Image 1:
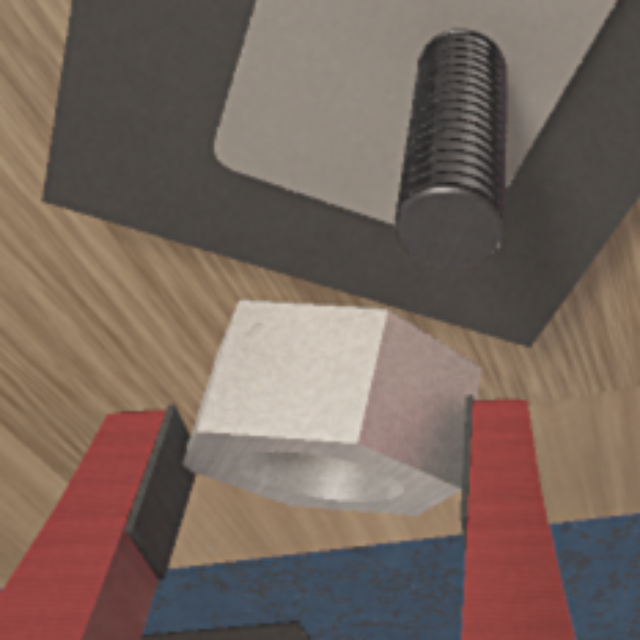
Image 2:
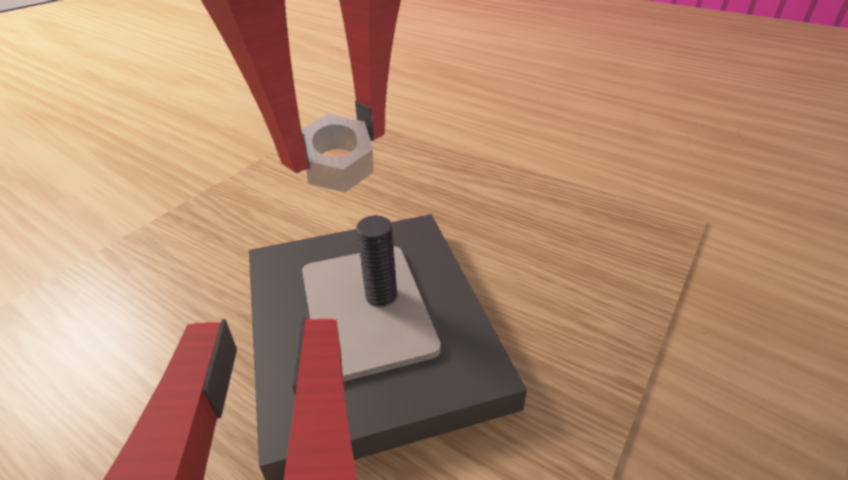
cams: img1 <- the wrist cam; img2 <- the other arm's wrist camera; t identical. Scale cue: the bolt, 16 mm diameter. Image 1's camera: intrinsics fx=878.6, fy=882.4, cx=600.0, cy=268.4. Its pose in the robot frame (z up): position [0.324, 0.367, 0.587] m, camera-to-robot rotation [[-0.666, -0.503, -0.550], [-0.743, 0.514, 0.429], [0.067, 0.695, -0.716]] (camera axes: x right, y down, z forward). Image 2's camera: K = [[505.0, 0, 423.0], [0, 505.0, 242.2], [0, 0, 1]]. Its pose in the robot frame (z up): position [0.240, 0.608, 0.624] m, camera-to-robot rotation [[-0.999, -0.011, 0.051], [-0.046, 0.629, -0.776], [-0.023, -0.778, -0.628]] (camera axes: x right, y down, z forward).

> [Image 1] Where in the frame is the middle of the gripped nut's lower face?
(349, 356)
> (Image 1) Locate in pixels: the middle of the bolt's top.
(449, 231)
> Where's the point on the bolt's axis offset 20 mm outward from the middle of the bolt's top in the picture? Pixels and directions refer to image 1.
(440, 337)
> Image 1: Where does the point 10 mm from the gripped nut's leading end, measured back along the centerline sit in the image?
(328, 444)
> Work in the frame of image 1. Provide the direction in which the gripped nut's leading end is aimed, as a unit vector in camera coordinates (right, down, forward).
[0.08, -0.87, 0.49]
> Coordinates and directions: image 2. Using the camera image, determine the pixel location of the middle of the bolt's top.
(374, 224)
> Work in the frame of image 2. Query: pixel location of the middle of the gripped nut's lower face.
(337, 164)
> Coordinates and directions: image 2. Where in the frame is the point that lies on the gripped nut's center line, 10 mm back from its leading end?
(335, 147)
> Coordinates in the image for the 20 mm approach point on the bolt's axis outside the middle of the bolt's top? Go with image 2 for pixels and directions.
(369, 185)
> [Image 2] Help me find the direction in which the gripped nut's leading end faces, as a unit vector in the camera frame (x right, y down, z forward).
[-0.07, 0.55, 0.83]
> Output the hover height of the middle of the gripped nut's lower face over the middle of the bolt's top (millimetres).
29.9 mm
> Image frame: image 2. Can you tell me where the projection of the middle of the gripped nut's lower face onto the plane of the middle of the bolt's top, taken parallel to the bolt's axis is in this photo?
(346, 225)
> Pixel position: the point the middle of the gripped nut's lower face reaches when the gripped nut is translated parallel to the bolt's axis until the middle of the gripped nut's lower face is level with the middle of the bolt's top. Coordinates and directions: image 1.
(380, 185)
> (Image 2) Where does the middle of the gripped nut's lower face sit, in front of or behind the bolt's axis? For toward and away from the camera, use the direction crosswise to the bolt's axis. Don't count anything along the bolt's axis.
Behind
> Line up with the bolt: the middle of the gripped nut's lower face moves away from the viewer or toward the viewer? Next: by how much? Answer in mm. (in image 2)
Toward, 2.3 mm
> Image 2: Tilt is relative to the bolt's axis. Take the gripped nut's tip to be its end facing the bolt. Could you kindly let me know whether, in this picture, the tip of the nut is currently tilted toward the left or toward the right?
The tip is tilted toward the left.
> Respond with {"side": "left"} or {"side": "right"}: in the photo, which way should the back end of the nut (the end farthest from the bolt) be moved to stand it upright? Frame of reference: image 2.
{"side": "left"}
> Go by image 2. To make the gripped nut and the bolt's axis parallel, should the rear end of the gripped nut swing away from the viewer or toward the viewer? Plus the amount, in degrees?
Away, 18 degrees
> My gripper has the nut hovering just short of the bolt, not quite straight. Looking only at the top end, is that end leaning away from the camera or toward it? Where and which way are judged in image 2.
Toward the camera.
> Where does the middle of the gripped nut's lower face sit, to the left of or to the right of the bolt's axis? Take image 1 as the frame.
Left
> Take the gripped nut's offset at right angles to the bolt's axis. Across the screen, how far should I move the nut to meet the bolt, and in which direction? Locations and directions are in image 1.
10.1 mm to the right
